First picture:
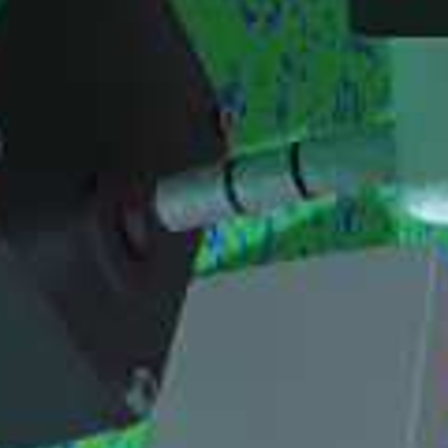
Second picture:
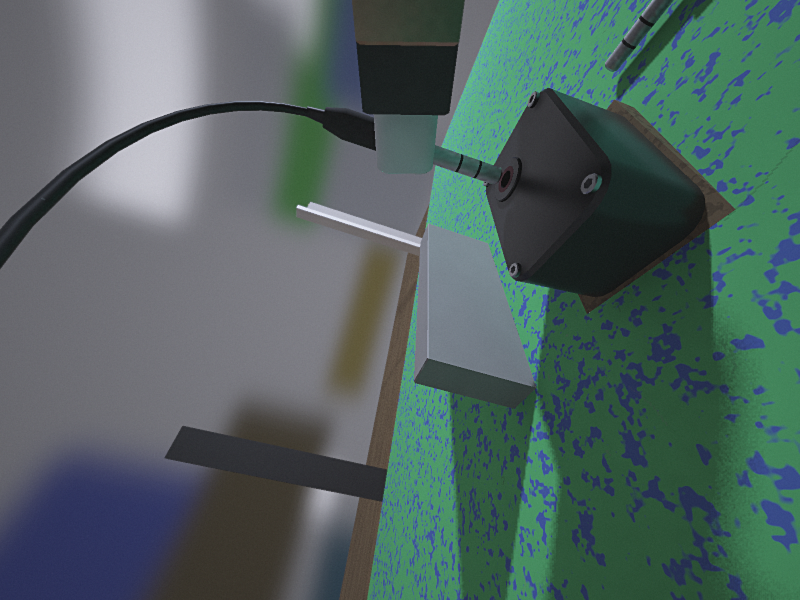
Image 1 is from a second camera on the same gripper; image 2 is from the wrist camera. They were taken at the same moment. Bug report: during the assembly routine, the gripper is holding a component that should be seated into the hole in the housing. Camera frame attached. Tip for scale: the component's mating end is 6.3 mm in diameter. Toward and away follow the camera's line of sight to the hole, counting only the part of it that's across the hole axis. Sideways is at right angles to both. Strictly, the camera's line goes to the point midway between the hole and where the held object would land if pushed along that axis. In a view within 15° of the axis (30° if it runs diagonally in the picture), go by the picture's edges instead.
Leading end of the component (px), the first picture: (163, 206)
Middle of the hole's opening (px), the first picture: (133, 231)
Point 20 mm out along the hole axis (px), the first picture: (302, 181)
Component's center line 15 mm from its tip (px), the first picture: (289, 173)
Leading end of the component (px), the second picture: (499, 177)
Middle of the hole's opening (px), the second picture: (505, 179)
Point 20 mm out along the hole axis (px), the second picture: (459, 165)
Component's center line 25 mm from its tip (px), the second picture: (438, 156)
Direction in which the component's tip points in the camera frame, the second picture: [0.96, 0.23, 0.17]
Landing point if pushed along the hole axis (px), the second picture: (507, 179)
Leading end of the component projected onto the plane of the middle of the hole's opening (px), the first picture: (132, 216)
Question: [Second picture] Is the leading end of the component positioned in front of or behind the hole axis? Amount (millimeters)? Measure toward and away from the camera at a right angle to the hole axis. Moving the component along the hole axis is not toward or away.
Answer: 1.9 mm in front
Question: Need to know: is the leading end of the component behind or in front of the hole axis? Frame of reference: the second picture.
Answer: In front
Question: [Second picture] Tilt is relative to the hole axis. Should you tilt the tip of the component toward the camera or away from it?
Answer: away
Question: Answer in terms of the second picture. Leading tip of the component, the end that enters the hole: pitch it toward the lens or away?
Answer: Away
